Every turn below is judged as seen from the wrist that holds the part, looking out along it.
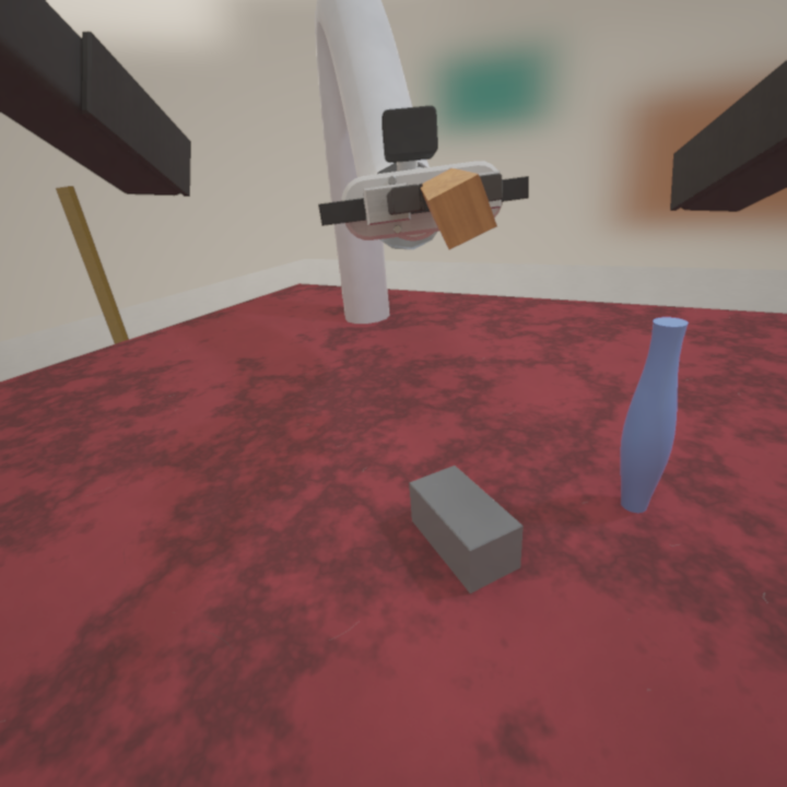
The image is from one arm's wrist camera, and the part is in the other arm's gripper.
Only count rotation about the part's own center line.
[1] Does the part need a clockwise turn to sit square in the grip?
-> no

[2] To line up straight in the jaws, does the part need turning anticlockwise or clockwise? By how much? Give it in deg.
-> anticlockwise, 20°
